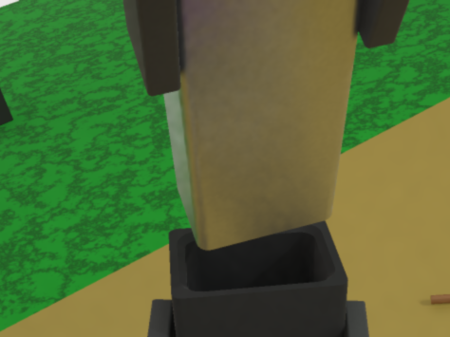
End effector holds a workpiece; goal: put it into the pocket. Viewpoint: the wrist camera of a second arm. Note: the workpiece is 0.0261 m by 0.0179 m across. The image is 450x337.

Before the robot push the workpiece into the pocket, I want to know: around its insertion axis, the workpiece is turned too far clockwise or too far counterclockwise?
Too far counterclockwise
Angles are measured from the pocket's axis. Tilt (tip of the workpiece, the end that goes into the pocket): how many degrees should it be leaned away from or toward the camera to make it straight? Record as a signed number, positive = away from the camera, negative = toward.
-22°
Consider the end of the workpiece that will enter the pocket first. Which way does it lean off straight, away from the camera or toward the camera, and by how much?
Away from the camera, 22°
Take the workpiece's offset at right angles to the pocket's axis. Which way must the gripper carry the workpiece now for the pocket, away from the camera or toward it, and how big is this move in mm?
Away from the camera, 4 mm.
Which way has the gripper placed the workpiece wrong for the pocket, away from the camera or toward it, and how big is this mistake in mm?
Toward the camera, 4 mm.
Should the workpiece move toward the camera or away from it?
away
